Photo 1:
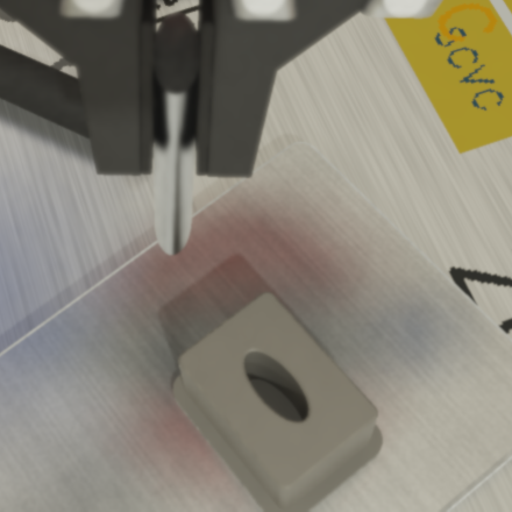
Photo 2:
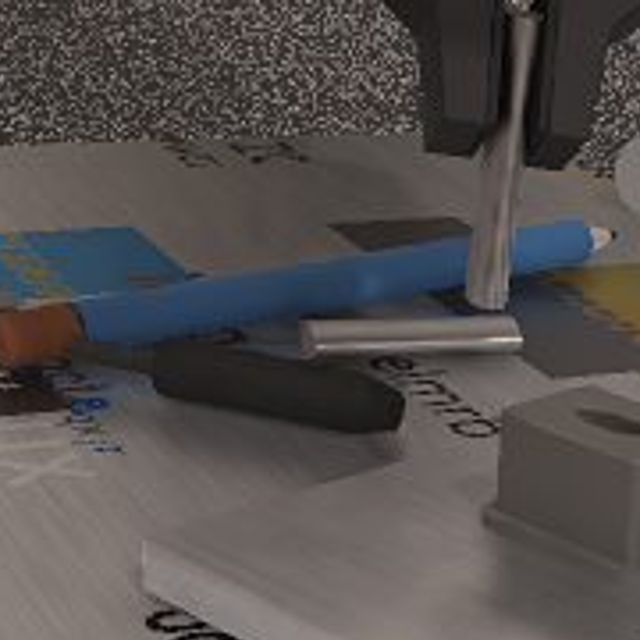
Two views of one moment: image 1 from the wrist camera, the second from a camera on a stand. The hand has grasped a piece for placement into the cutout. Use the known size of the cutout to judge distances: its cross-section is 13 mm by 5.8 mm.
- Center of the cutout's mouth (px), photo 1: (275, 385)
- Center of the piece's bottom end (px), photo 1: (172, 218)
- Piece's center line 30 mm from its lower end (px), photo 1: (175, 92)
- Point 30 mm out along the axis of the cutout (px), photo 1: (277, 306)
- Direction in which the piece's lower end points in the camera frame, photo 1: [0.01, 0.51, 0.86]
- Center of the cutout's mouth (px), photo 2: (612, 421)
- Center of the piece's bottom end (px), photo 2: (484, 299)
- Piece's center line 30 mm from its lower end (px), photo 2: (514, 73)
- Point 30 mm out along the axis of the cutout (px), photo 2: (630, 192)
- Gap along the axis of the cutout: 9.1 mm
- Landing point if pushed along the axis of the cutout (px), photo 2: (482, 362)
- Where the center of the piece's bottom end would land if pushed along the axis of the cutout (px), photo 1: (177, 244)
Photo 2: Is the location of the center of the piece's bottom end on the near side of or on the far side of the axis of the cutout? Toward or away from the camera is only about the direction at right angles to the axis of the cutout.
Far side
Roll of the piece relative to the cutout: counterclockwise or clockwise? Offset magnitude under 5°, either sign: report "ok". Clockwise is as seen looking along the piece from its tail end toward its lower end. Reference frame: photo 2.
Clockwise
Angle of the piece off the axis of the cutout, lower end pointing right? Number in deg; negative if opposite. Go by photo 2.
-5
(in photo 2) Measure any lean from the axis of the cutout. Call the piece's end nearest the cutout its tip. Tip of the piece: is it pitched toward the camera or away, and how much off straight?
Toward, 5°
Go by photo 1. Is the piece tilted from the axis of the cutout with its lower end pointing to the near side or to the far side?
Near side
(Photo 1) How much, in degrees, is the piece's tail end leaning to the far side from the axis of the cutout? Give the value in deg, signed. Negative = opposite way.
3
